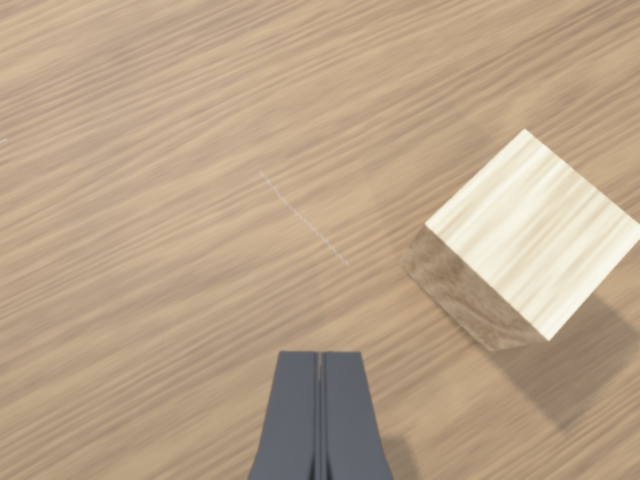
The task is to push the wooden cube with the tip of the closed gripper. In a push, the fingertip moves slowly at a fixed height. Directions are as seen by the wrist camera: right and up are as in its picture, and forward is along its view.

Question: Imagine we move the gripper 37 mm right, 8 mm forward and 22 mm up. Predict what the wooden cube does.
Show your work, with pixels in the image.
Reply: The push goes from (319, 375) to (477, 269).
In the image, it goes mostly right.
The center of mass is at (504, 248). Projected to the push's height, it's at (519, 238).
The push's line passes through the center of mass.
Pushing right, through the center of mass, slides it with almost no turn.
Answer: It slides along with almost no turn.

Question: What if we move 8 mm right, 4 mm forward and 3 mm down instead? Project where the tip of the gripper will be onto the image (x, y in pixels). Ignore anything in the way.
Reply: (355, 385)

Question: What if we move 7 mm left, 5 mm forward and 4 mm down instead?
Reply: (288, 384)
